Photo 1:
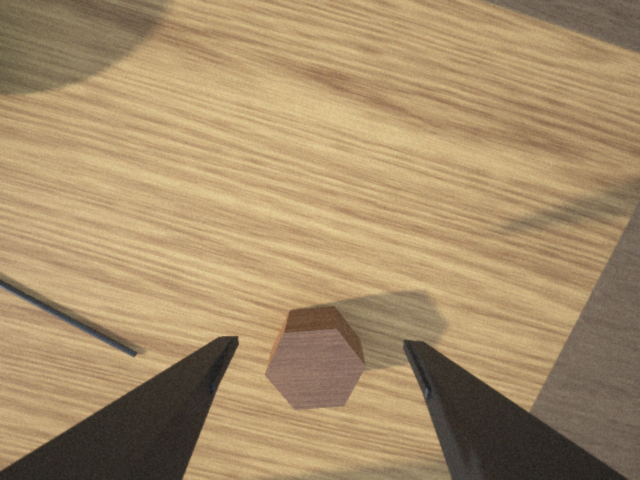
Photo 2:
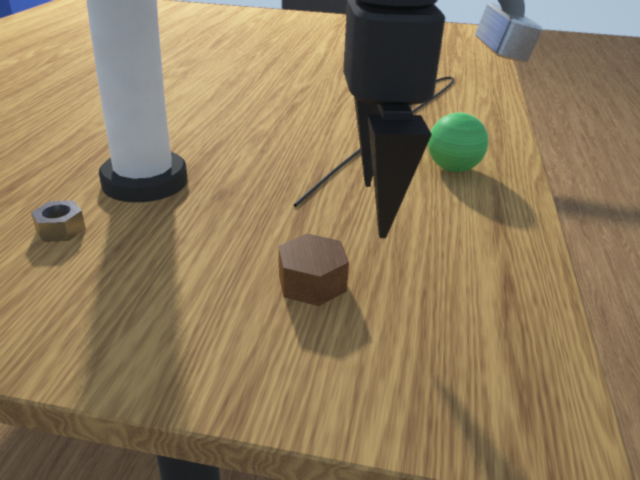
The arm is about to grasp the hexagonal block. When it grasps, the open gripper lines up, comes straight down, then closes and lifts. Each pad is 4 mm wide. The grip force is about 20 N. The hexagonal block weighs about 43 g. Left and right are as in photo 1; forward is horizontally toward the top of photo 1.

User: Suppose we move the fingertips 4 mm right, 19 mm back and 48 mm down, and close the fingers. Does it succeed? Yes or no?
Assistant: No
